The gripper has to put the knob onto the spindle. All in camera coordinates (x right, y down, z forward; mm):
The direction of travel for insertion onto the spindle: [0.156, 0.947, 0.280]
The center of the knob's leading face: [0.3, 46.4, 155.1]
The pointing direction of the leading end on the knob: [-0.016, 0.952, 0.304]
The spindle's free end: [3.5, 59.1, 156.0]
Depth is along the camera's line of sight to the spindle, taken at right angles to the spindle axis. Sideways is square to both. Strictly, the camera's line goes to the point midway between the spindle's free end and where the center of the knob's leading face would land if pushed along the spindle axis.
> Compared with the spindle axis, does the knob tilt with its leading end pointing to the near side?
No

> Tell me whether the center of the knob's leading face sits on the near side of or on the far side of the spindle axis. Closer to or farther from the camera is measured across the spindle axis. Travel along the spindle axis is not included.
Far side

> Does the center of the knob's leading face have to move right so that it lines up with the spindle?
Yes

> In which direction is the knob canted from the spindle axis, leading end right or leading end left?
Left
